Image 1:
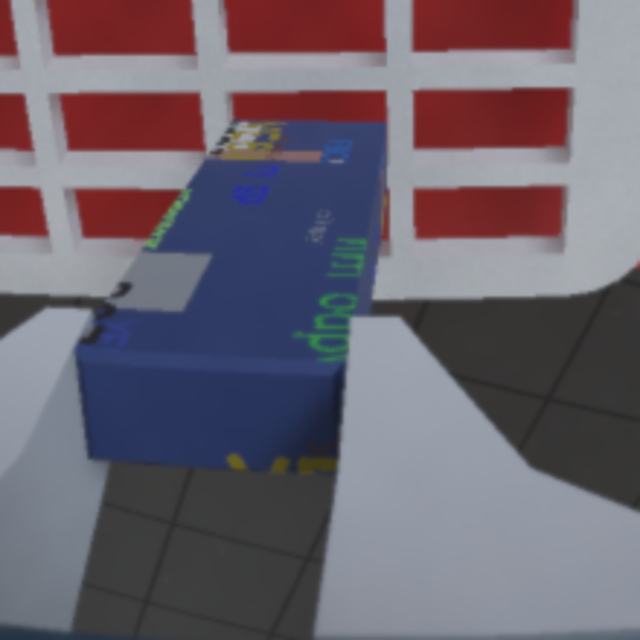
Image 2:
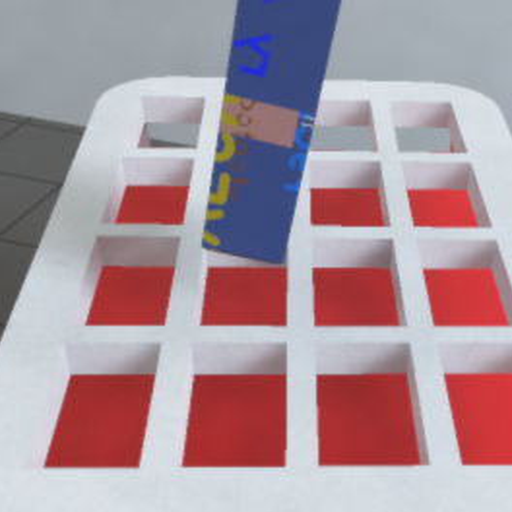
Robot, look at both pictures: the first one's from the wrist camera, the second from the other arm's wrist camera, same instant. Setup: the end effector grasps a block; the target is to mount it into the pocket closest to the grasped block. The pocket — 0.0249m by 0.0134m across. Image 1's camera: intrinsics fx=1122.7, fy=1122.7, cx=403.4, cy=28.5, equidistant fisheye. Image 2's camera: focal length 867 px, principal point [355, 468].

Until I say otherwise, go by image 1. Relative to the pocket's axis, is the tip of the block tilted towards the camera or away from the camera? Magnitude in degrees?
away, 12°

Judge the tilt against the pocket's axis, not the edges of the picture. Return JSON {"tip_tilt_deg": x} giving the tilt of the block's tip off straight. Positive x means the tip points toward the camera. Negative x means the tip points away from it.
{"tip_tilt_deg": -12}

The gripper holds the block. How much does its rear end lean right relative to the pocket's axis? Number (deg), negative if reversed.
-4

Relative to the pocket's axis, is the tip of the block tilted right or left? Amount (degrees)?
right, 4°

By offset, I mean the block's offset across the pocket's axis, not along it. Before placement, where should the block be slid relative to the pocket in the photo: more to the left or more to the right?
It should be slid more to the left.

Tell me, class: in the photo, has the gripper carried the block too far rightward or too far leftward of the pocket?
It has carried it too far rightward.

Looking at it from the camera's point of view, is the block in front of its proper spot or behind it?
front

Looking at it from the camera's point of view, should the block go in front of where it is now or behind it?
behind

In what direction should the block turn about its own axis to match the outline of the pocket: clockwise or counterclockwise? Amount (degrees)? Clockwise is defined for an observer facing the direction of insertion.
counterclockwise, 1°
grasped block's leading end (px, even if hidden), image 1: [310, 156]
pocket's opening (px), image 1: [307, 129]
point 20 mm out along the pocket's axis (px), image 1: [297, 195]
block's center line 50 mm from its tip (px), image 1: [258, 290]
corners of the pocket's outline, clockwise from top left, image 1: [225, 91], [387, 89], [388, 167], [231, 168]
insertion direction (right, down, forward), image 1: [0.00, -0.37, 0.93]
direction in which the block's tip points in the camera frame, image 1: [0.03, -0.17, 0.98]
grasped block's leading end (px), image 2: [245, 221]
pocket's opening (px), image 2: [243, 278]
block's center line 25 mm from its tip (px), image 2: [278, 39]
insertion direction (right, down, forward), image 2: [-0.04, 0.72, 0.70]
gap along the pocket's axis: 10 mm
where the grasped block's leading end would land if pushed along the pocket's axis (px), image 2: [248, 283]
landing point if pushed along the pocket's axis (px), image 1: [315, 124]

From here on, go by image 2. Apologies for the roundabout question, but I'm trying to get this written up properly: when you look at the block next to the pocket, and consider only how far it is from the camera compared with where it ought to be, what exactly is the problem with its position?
It's too close to the camera

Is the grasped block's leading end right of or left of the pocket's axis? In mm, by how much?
right, 1 mm

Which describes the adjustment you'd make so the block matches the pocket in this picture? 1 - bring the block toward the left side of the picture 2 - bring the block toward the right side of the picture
1
